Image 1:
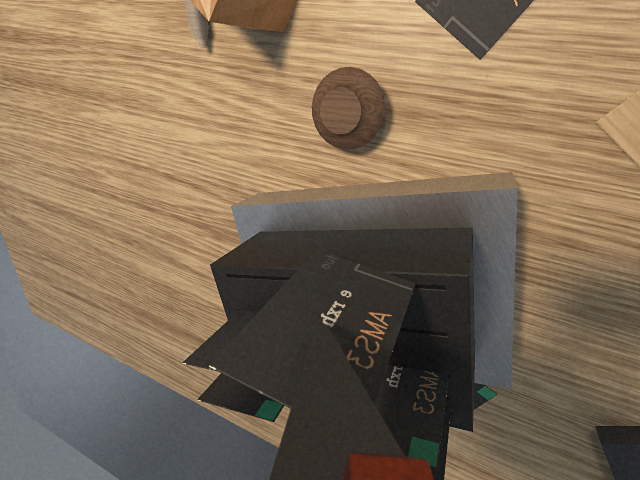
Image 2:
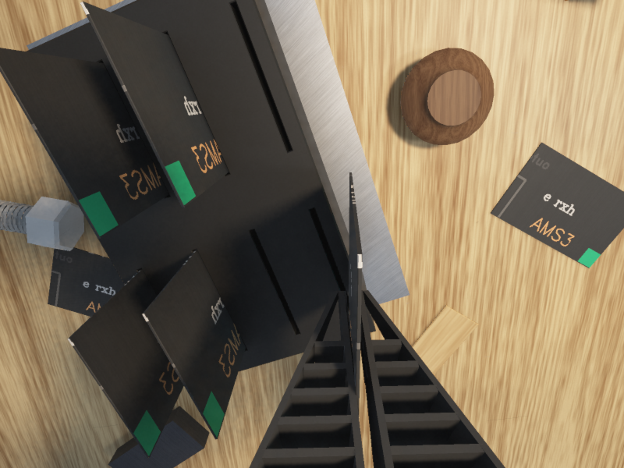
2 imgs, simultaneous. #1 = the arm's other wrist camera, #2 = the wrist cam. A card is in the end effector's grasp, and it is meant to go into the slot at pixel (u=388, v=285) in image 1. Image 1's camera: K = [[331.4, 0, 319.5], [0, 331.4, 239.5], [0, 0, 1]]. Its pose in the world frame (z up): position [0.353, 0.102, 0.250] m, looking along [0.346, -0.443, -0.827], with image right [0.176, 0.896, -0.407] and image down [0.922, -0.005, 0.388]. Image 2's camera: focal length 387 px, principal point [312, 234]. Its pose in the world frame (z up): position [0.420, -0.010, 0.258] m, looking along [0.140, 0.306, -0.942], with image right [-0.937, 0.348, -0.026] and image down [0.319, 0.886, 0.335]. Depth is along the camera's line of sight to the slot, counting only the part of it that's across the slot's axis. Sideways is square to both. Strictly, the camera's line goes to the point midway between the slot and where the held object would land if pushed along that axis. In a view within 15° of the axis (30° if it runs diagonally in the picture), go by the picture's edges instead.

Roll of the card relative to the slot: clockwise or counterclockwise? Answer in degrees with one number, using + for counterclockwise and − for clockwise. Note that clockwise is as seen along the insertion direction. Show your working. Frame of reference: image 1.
Across its tip, its midline runs from [319, 250] to [412, 282]
Matched to the slot, that would run from [319, 264] to [414, 268]
So it's rolled about 19° clockwise
So: -19

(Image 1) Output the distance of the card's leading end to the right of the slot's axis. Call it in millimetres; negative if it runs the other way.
-15.6

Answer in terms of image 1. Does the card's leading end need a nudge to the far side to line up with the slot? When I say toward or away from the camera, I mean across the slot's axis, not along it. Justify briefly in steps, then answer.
Image 1: tip at [363, 266], slot at [388, 285]
Image 2: tip at [350, 235], slot at [333, 266]
Let g be the gap along the axis, d the offset away from image 1's camera, and s the offset to the right in image 1
s ≈ -15.6 mm
In image 1 it looks -3.4 mm out along the axis: 0.55 g + 0.83 d + 0.07 s = -3.4
In image 2 it looks 7.7 mm across the axis (right is positive): -0.96 d - 0.27 s = 7.7
Solving: g = 1.3 mm, d = -3.6 mm
So: yes

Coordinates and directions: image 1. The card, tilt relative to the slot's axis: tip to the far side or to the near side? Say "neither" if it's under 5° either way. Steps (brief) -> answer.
If it were straight, the card would be seen about 33° from end-on
It's seen about 35° from end-on
Its tail end leans 35 - 33 = 2° to the far side, so its tip points to the near side
So: neither
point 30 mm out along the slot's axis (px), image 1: [372, 319]
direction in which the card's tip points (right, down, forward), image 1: [0.41, -0.43, 0.80]
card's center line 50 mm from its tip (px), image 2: [353, 291]
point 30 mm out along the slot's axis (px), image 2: [335, 300]
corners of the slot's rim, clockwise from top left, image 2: [309, 210], [314, 208], [355, 316], [351, 318]
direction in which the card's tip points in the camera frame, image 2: [0.07, -0.33, 0.94]
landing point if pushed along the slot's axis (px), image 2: [349, 234]
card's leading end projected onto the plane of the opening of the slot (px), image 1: [364, 265]

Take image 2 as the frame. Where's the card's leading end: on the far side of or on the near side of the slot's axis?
near side

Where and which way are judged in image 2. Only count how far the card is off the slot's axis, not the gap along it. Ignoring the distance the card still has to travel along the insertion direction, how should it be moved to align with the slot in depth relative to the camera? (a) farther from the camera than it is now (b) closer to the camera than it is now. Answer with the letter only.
a
